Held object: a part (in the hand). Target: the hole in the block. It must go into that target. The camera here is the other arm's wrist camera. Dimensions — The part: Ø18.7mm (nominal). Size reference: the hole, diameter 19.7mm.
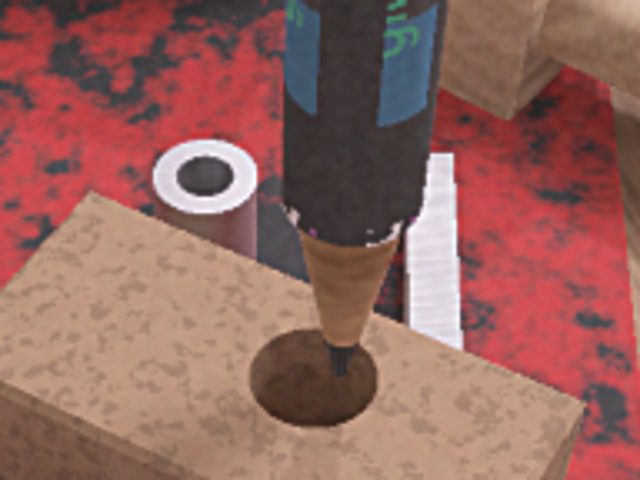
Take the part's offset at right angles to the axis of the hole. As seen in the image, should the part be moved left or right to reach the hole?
Left
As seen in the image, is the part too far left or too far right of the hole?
Too far right
